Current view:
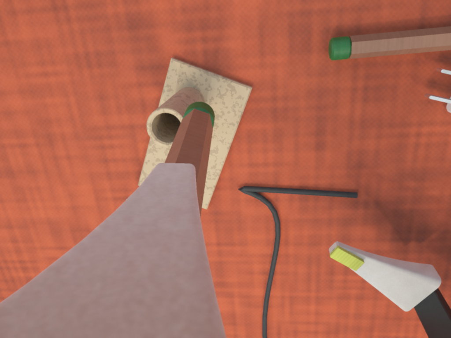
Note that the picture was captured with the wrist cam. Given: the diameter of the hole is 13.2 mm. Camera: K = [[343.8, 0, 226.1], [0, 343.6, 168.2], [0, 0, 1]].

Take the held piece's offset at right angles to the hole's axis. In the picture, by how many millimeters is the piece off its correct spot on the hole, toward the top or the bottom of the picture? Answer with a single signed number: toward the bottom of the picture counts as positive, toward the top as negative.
-10.3 mm

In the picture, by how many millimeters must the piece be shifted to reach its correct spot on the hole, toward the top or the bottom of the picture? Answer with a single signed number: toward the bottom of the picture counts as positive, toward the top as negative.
+10.3 mm

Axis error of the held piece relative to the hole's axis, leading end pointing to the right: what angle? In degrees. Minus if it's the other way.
-5

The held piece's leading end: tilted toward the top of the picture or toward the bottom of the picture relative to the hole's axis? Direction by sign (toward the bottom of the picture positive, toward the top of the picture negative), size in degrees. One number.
-3

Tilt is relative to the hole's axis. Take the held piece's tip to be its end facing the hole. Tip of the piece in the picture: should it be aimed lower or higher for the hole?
lower

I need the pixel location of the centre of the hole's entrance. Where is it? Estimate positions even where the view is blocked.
(166, 128)

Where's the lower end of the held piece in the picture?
(200, 115)

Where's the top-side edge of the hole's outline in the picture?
(165, 113)

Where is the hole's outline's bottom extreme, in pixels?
(167, 143)

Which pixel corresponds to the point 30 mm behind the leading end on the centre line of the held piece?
(191, 147)

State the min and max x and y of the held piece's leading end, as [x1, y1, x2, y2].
[188, 103, 212, 126]

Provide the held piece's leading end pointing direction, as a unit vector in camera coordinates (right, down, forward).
[0.01, -0.44, 0.90]

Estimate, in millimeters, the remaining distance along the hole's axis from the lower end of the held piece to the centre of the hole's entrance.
16.4 mm

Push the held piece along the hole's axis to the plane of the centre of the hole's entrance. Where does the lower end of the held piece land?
(206, 105)
